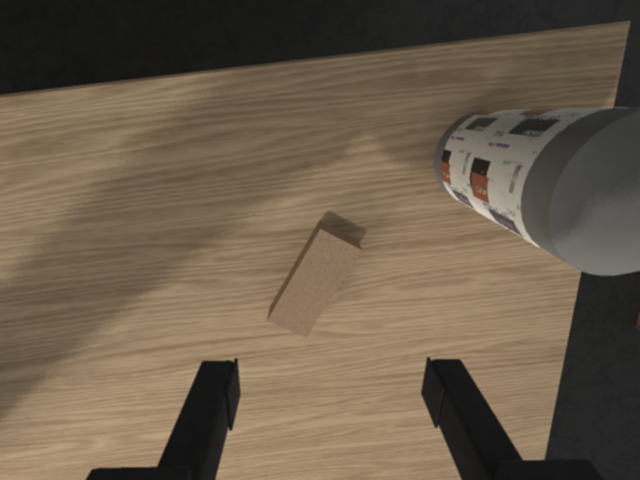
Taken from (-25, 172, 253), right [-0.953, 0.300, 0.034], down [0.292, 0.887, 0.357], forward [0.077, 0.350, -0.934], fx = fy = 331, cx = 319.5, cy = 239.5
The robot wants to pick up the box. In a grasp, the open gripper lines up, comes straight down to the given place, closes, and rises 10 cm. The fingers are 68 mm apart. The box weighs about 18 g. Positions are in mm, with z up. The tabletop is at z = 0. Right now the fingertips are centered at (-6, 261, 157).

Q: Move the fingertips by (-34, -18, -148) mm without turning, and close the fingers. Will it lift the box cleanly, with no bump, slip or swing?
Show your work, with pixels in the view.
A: Open fingertips: (309, 202) and (399, 203)
Their height above the table: 10 mm
Way in: clear.
Between the pads: nothing. They close 8 mm to the side of it.
Answer: No.
